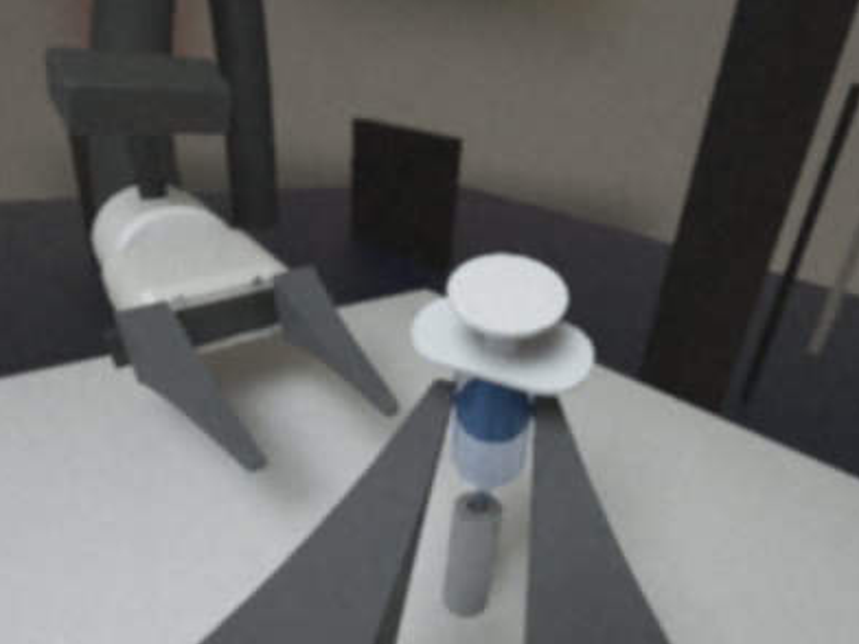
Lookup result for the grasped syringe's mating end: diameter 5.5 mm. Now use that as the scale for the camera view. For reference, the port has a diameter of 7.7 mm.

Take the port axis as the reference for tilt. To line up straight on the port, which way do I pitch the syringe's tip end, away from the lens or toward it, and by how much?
Toward the lens, 21°
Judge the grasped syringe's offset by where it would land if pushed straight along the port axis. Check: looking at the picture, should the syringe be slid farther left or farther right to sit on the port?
Farther left
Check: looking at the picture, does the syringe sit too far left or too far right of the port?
Too far right
